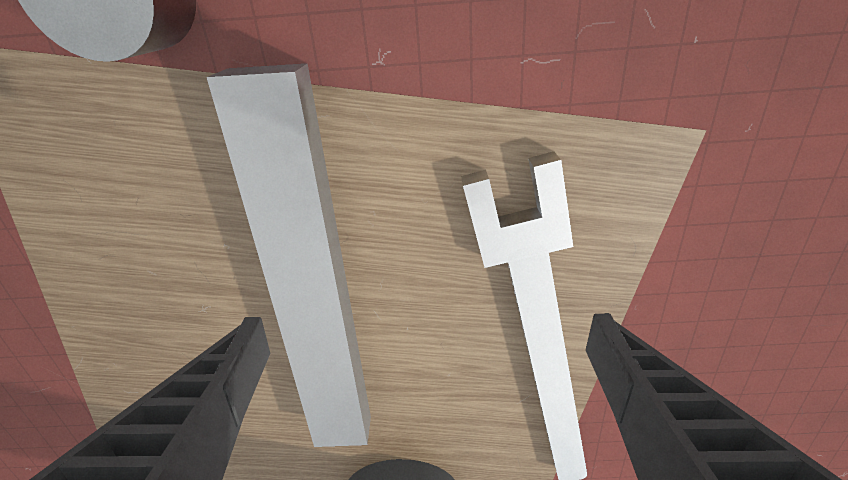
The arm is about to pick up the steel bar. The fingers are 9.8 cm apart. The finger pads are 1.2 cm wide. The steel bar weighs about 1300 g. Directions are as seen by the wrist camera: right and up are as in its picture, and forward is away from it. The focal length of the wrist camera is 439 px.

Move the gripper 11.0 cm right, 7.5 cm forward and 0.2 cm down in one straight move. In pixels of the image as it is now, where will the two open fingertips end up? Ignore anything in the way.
(554, 305) and (760, 303)

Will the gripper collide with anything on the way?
No.
